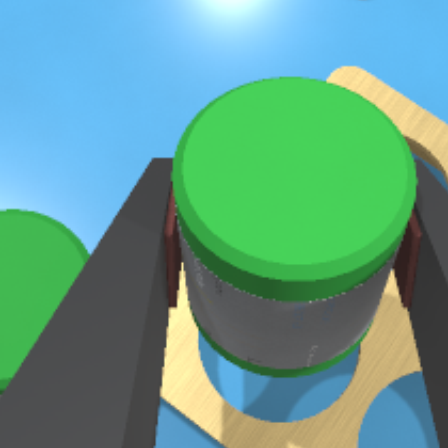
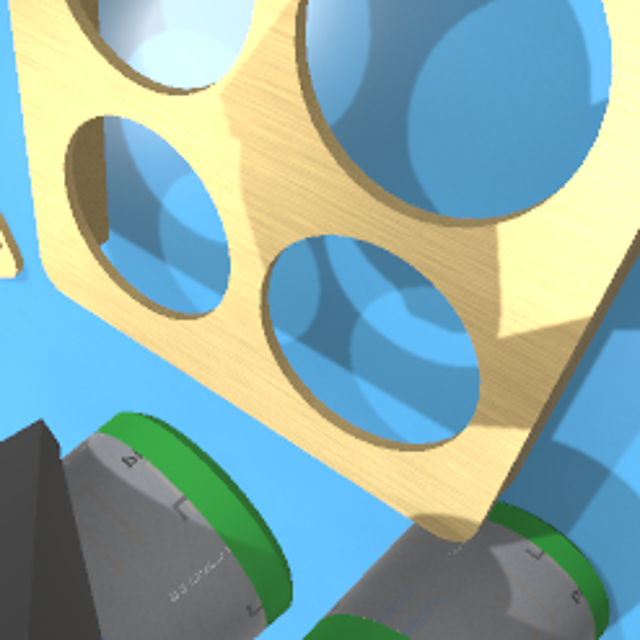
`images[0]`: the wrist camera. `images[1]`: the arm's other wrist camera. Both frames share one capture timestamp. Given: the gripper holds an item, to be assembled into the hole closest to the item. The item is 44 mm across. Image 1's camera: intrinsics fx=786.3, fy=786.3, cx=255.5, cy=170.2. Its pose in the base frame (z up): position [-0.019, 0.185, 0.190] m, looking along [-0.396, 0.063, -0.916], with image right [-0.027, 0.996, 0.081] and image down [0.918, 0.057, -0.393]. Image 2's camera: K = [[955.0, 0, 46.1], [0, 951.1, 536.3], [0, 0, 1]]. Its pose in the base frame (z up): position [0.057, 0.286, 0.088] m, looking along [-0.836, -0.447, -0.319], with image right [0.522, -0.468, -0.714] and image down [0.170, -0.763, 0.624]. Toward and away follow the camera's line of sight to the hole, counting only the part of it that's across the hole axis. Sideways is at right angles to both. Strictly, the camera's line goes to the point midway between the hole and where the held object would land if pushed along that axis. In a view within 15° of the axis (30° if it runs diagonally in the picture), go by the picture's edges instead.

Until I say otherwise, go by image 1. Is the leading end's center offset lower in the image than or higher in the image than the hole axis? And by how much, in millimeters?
Higher, 3 mm

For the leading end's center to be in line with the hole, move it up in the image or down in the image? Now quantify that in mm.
Down, 3 mm

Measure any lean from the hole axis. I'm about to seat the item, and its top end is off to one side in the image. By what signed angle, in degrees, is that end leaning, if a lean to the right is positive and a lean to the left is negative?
-4°

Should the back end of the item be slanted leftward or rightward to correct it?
It should be slanted rightward.

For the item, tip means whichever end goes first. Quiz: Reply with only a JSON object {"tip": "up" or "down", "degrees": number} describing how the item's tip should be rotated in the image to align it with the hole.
{"tip": "up", "degrees": 11}

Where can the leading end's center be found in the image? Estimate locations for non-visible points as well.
(282, 288)

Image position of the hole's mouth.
(280, 337)

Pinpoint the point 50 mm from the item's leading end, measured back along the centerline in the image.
(294, 168)

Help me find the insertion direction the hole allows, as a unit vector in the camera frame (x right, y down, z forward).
[-0.08, 0.39, 0.92]

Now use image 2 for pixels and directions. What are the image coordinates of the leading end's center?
(206, 506)

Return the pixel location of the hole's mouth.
(360, 349)

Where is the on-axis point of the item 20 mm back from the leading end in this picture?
(118, 580)

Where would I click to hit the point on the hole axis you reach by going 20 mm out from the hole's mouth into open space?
(290, 414)

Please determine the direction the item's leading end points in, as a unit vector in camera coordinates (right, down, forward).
[0.76, -0.63, 0.13]

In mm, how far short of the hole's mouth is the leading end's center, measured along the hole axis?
42 mm

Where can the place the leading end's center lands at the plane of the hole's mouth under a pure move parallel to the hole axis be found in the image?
(355, 368)

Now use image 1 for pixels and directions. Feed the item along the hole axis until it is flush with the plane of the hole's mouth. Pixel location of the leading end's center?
(265, 326)

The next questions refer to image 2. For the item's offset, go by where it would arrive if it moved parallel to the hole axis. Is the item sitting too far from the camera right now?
Yes

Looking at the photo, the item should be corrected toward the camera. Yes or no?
Yes
